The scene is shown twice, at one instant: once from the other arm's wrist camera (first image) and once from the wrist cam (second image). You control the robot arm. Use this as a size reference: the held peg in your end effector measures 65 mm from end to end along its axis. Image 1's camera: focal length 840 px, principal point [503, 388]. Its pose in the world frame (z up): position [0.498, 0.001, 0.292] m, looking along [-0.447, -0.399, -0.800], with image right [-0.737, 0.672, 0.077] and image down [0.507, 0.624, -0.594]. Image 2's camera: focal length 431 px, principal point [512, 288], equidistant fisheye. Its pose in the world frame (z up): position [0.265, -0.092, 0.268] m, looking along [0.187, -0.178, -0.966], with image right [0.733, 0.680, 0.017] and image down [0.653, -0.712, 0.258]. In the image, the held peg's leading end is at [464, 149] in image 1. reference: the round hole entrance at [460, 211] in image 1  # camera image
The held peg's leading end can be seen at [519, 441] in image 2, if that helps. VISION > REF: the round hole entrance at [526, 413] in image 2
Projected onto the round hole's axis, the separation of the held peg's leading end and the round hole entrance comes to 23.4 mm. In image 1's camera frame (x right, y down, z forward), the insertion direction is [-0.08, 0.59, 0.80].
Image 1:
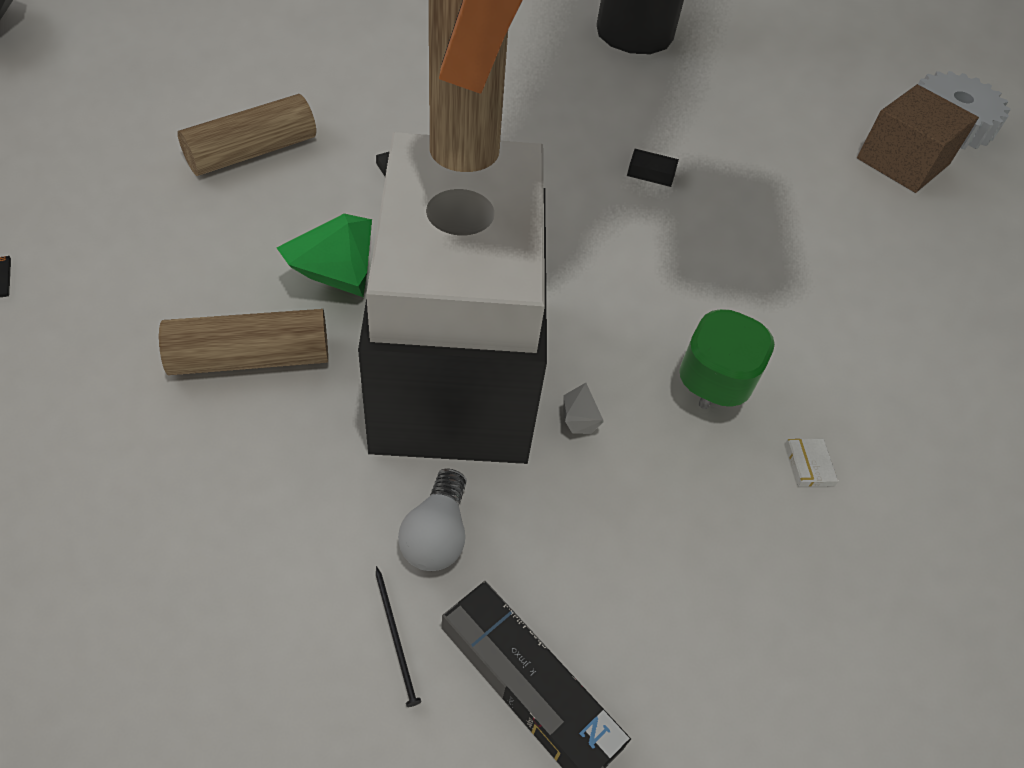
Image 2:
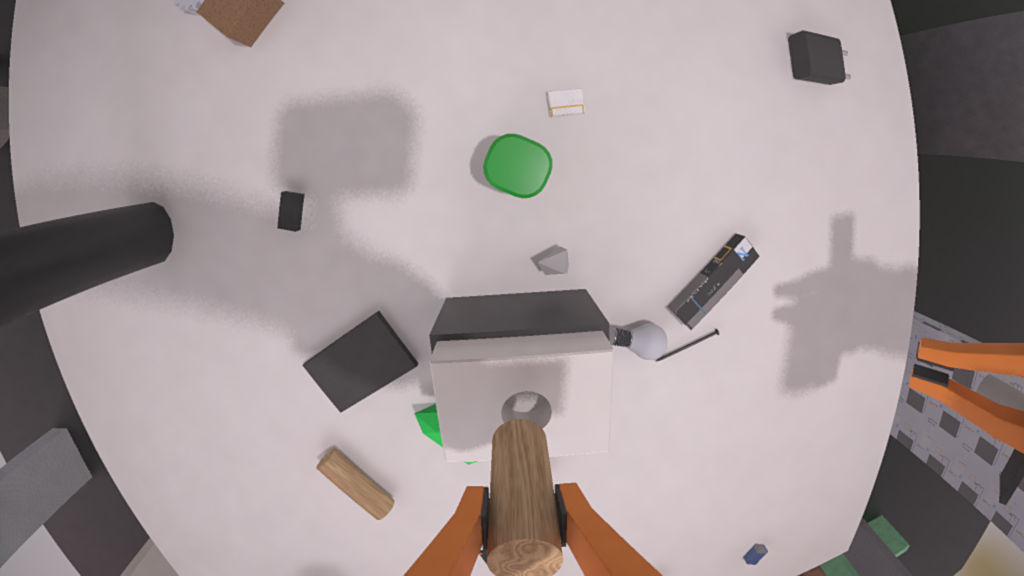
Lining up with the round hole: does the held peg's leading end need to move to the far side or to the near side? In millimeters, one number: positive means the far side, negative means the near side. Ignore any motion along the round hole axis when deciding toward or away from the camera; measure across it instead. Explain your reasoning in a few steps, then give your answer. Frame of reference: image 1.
Image 1: tip at [464, 149], round hole at [460, 211]
Image 2: tip at [519, 441], round hole at [526, 413]
Let g be the gap along the axis, d the offset away from image 1's camera, and s the offset to the right in image 1
s ≈ 0.4 mm
In image 1 it looks 20.2 mm out along the axis: 0.75 g + 0.66 d = 20.2
In image 2 it looks -4.1 mm across the axis (right is positive): -1.0 d + 0.01 s = -4.1
Solving: g = 23.3 mm, d = 4.1 mm
Answer: -4.1
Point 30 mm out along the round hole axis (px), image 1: [463, 140]
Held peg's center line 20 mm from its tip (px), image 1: [466, 96]
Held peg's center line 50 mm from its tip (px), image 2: [523, 527]
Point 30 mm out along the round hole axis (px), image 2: [529, 450]
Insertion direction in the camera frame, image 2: [-0.02, -0.26, 0.97]
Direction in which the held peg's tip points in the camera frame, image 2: [-0.01, -0.27, 0.96]
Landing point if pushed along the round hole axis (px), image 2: [517, 413]
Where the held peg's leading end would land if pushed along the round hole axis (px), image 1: [461, 203]
